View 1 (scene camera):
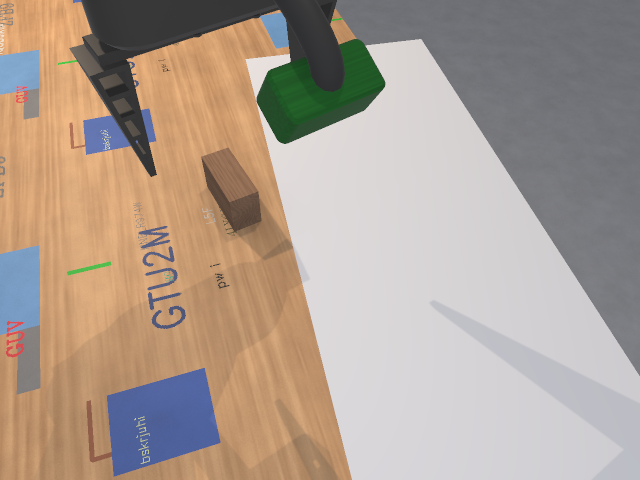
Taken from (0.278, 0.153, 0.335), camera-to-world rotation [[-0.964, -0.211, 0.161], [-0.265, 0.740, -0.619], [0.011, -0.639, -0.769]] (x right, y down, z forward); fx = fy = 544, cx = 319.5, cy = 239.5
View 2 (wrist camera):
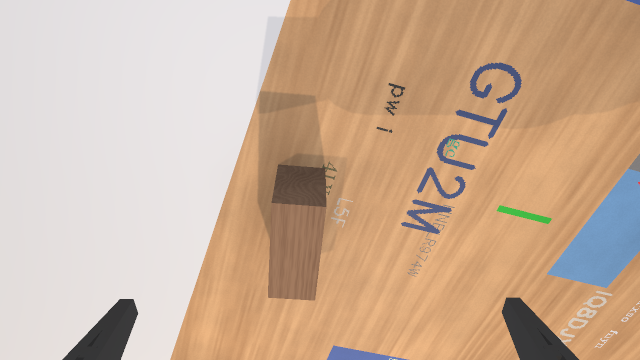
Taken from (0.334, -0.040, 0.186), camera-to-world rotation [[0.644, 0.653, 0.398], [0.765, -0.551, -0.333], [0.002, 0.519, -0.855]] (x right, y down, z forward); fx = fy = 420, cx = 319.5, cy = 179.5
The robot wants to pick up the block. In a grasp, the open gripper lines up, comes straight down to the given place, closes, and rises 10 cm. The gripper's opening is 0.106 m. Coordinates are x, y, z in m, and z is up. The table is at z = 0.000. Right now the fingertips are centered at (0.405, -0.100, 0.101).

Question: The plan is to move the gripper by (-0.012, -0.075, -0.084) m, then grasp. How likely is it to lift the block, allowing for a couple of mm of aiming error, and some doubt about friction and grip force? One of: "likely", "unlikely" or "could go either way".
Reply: unlikely

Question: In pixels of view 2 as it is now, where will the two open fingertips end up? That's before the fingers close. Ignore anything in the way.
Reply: (85, 231) and (295, 231)
